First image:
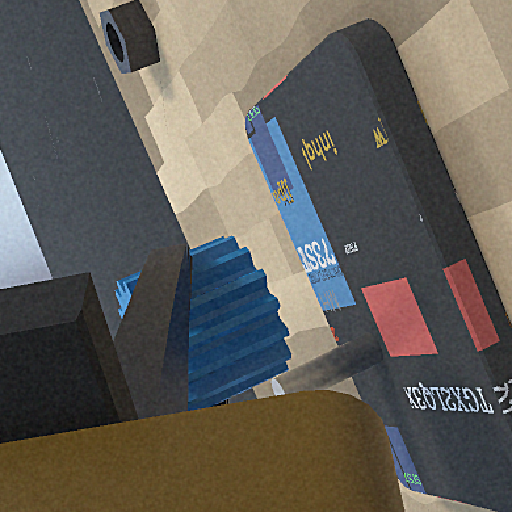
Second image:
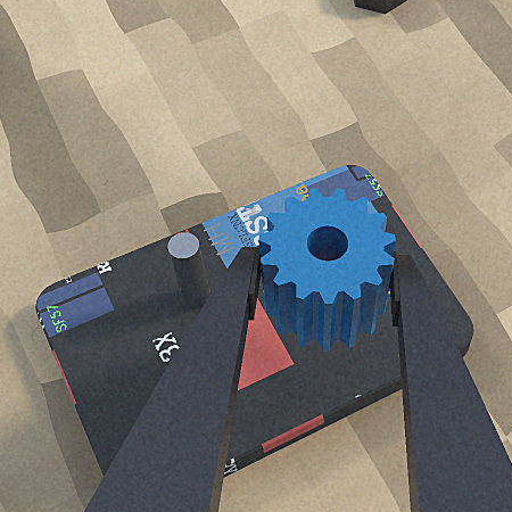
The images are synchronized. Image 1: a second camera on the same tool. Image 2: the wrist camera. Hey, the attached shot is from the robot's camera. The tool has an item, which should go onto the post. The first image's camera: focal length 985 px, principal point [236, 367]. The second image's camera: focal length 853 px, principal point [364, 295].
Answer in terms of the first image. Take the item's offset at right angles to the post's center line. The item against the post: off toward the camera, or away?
toward the camera

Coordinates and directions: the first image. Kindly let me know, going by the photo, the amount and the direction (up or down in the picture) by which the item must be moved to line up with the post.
Down, 18.8 mm

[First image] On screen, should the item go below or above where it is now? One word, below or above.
below
